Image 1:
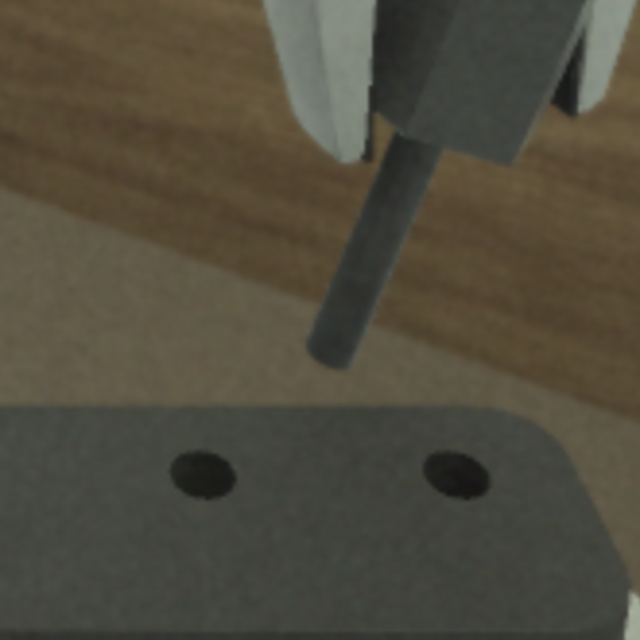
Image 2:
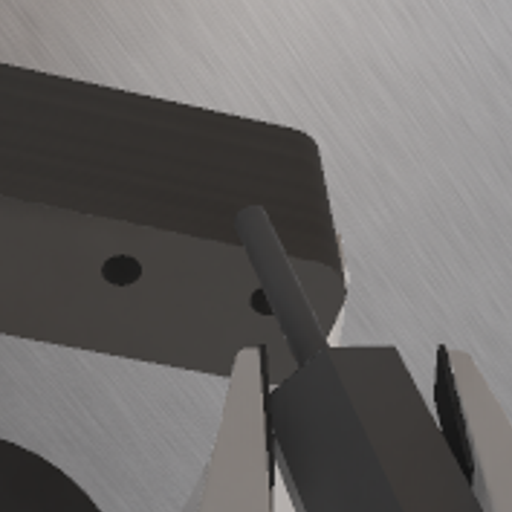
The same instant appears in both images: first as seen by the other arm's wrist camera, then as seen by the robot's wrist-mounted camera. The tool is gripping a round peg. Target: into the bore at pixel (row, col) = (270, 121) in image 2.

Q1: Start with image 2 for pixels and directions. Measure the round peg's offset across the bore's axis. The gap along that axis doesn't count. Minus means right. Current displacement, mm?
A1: -17.0 mm
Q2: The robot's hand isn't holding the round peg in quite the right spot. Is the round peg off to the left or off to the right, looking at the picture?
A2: It's off to the right.
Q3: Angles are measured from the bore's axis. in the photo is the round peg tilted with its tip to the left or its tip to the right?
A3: left
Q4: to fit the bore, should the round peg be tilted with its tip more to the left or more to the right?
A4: right
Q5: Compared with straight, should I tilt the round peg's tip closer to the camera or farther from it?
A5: Farther from the camera.
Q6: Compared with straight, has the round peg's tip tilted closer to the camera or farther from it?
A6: Closer to the camera.
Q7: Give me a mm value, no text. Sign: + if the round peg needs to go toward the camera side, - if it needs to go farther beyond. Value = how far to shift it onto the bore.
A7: -8.7
